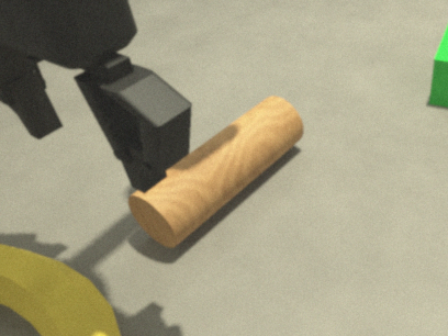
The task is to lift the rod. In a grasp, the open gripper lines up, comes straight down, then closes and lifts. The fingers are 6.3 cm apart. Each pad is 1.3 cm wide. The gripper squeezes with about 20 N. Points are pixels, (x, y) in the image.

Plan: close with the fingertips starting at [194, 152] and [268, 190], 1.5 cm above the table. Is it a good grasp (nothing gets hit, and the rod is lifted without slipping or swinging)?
Yes
